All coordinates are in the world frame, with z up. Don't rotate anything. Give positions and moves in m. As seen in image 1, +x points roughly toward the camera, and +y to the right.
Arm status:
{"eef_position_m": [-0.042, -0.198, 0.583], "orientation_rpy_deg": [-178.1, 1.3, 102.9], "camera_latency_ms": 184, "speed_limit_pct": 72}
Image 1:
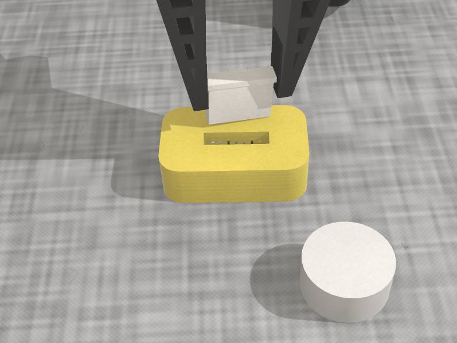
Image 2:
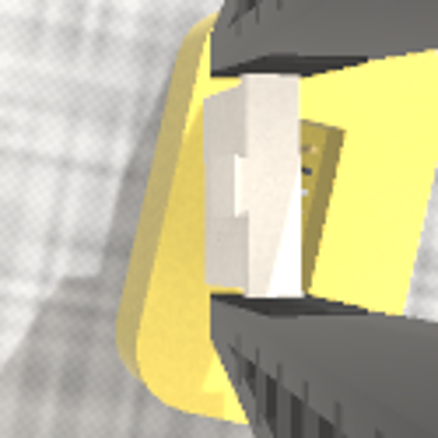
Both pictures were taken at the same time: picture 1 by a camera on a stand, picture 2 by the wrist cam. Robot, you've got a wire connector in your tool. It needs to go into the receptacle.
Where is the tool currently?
[-0.042, -0.198, 0.583]
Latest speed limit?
72%
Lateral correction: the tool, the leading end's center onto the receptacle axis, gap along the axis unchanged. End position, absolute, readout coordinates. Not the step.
[-0.032, -0.199, 0.583]
